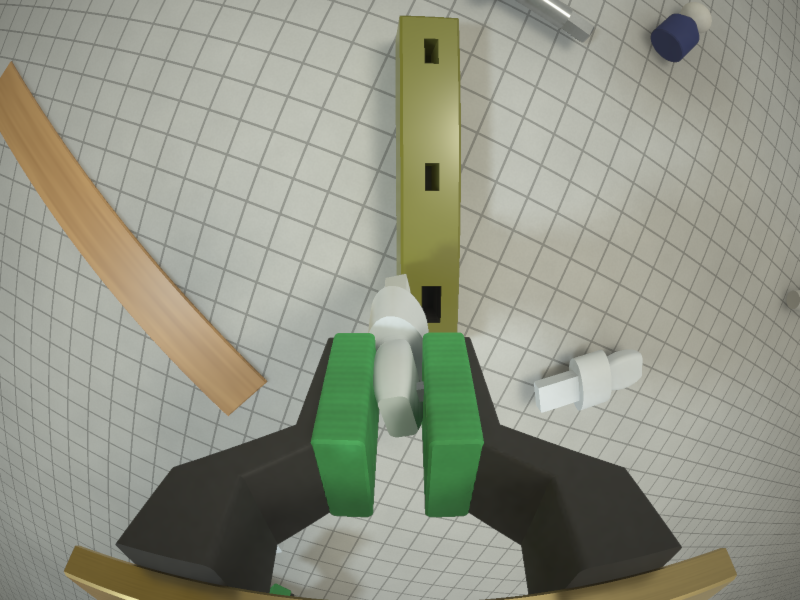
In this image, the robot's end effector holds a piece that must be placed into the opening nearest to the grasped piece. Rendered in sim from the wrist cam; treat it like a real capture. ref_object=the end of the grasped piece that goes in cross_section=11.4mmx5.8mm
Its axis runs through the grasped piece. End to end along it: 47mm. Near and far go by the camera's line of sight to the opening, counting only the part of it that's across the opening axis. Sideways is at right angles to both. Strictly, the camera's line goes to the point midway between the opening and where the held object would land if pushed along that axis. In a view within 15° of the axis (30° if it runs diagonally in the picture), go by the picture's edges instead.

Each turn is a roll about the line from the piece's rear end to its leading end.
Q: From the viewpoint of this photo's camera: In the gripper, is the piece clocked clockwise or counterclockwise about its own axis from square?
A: counterclockwise
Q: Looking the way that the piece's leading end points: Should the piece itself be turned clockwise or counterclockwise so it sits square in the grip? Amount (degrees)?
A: 12.2° clockwise
